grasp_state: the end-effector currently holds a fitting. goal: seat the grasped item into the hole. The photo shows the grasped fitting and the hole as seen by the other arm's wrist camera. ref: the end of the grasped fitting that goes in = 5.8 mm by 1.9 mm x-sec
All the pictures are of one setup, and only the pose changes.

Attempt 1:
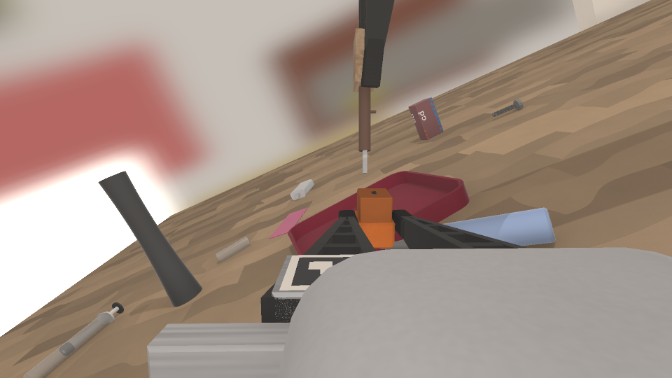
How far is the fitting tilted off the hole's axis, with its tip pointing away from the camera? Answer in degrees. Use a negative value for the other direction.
-16
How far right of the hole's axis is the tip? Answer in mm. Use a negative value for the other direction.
-4.7
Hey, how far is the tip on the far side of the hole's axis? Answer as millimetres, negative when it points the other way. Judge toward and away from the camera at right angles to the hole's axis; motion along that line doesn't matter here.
-0.6
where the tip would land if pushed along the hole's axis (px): [364, 192]

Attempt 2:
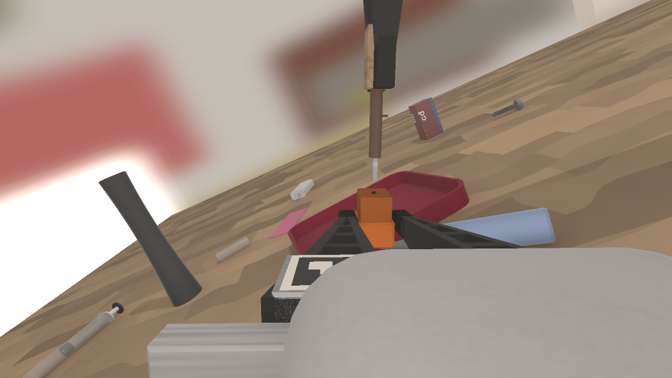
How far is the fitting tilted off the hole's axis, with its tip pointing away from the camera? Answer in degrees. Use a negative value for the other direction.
0
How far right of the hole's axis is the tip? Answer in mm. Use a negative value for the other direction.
0.0
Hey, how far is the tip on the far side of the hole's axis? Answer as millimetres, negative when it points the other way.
0.0
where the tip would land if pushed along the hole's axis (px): [374, 192]

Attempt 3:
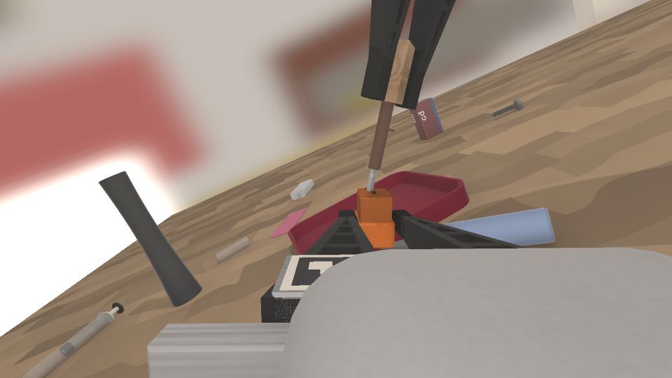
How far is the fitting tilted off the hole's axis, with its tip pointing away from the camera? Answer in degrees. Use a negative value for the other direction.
0
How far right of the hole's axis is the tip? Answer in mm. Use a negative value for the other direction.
-2.1
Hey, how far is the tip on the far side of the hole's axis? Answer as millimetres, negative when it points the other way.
-0.3
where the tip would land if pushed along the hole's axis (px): [369, 192]

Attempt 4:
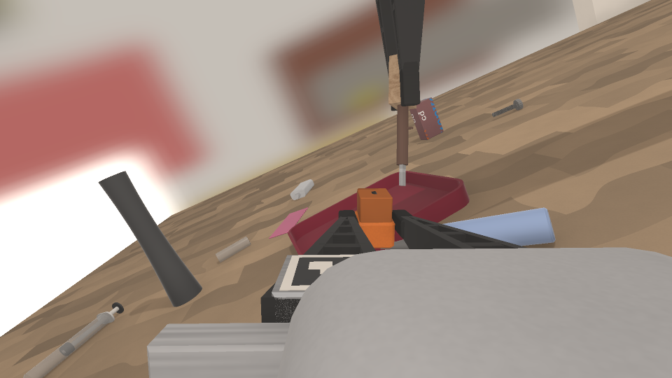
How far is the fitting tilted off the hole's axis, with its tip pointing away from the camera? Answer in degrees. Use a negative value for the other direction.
-16
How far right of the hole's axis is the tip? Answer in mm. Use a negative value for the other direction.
13.5
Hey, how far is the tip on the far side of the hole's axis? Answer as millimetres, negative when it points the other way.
13.8
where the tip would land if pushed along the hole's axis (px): [402, 187]

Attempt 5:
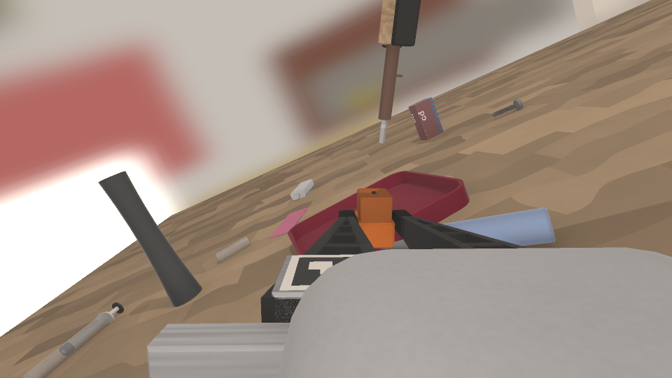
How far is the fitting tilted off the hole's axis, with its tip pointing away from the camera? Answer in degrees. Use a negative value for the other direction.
8
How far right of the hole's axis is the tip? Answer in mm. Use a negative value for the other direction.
2.9
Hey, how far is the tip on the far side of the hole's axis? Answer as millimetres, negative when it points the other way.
1.0
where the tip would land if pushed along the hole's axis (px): [380, 192]

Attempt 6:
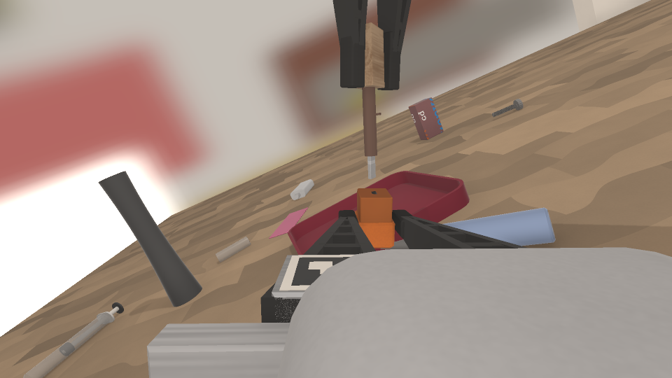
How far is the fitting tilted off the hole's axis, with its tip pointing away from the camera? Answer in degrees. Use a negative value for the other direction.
-2
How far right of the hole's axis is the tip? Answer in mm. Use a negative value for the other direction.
-1.2
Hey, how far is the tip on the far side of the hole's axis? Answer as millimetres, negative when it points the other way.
-0.3
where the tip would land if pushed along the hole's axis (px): [371, 192]

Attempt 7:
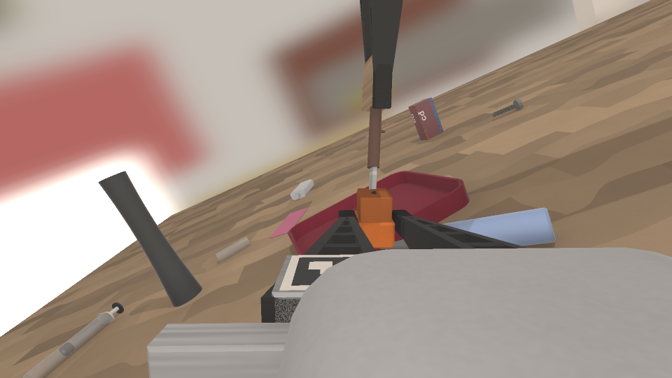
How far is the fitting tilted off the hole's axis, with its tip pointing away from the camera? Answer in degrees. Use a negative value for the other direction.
-21
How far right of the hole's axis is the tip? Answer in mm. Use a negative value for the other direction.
-0.9
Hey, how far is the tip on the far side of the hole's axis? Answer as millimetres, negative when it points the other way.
1.9
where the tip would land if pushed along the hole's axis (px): [372, 191]

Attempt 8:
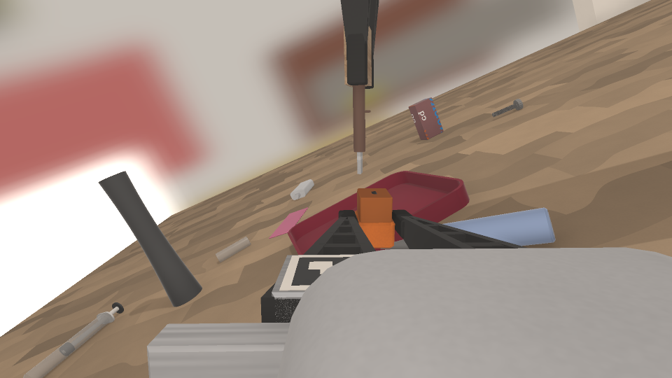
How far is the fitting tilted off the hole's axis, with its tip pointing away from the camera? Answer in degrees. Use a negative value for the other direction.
-1
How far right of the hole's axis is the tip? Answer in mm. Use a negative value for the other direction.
-7.0
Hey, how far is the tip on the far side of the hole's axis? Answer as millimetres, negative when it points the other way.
5.0
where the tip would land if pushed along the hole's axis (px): [359, 189]
